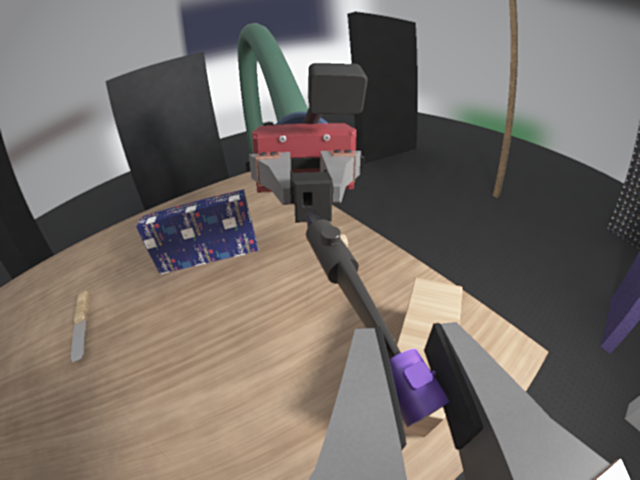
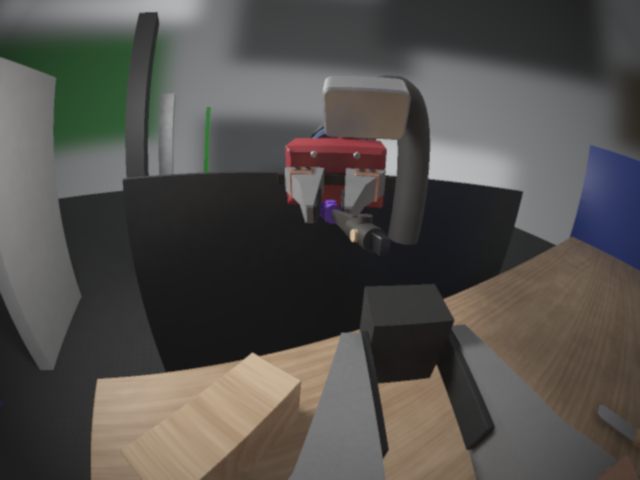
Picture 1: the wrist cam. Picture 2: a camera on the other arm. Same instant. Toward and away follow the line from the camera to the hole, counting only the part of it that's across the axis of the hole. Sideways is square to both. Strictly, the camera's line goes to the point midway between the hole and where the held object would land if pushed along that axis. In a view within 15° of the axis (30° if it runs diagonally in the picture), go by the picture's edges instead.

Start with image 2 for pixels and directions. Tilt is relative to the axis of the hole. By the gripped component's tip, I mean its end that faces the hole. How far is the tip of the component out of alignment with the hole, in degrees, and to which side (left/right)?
17 degrees, right

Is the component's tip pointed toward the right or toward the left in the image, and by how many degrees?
Toward the right, 17°

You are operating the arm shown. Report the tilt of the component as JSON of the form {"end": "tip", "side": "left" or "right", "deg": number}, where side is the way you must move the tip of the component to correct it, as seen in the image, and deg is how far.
{"end": "tip", "side": "left", "deg": 17}

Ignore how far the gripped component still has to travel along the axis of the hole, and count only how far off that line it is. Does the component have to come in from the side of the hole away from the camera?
No

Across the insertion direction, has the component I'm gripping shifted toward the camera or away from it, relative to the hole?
It has shifted toward the camera.

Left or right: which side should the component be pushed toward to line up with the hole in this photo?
left

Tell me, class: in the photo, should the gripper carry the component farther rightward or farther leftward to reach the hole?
It should carry it farther leftward.

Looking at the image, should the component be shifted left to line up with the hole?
Yes
